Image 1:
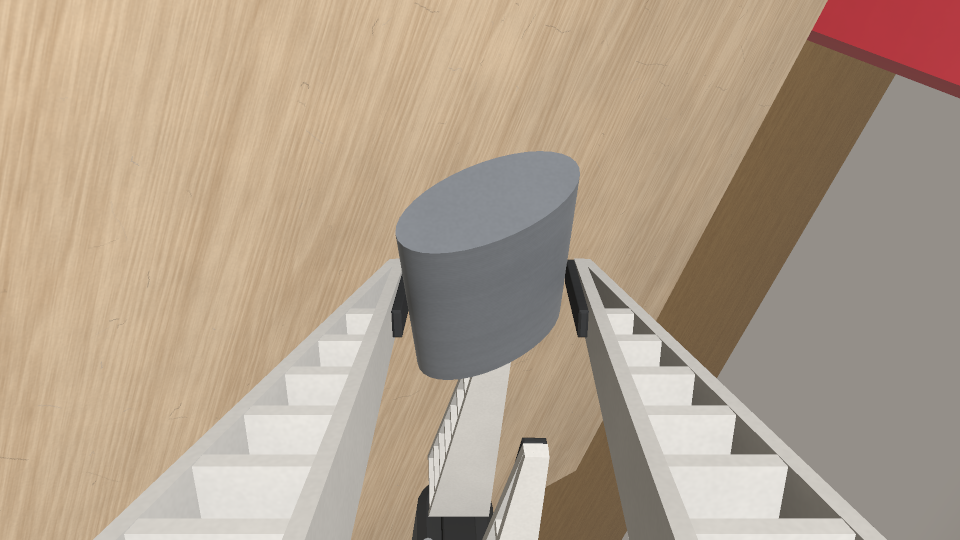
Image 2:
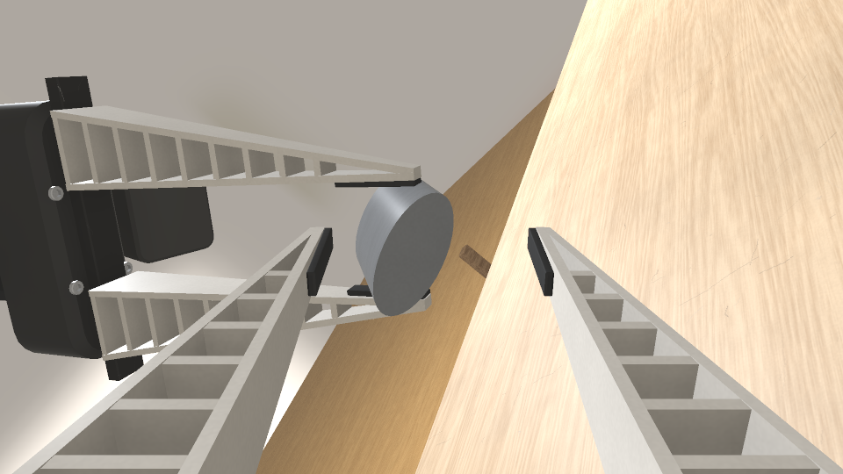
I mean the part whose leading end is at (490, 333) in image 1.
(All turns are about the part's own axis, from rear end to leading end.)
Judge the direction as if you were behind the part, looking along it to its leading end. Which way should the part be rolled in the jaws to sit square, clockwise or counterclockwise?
clockwise

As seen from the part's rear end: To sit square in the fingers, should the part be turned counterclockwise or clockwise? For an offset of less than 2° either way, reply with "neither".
clockwise
